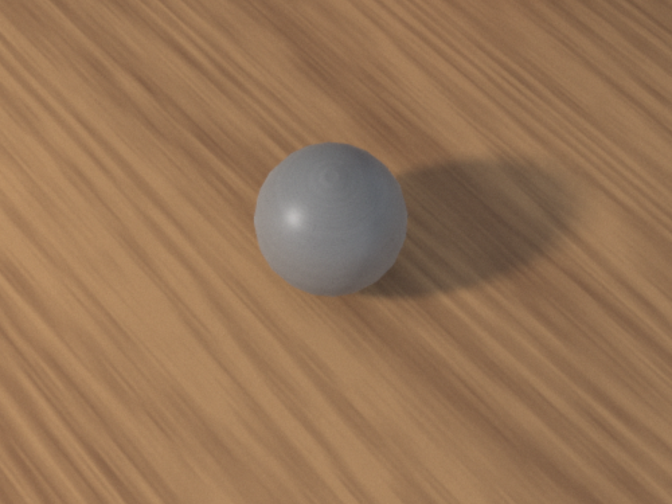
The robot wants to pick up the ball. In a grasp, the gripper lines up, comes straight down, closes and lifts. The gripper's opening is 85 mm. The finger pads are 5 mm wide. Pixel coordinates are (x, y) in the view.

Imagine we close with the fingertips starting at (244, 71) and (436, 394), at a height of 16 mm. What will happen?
It's held firmly, and lifts cleanly.
